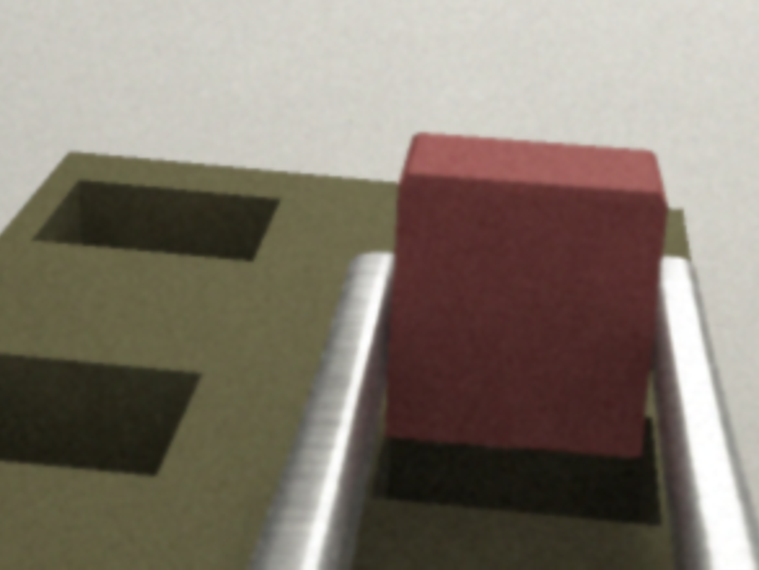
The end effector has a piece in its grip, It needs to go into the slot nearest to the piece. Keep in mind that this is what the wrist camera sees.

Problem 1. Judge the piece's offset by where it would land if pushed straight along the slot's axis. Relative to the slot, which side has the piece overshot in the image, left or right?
Left
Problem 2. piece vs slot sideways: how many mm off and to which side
1 mm, left
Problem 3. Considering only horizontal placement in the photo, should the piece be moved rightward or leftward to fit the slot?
It should be moved rightward.
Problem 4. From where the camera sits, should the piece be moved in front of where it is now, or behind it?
in front
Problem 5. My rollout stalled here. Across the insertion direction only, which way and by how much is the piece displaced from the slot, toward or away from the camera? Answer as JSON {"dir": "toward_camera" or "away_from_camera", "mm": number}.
{"dir": "away_from_camera", "mm": 2}
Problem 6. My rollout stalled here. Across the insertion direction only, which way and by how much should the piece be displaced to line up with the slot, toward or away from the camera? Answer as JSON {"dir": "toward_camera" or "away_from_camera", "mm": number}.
{"dir": "toward_camera", "mm": 2}
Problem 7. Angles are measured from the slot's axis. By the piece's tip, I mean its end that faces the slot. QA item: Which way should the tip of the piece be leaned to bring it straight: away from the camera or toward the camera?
The tip should be leaned 6.6° away from the camera.
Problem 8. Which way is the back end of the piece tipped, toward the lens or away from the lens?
Away from the lens
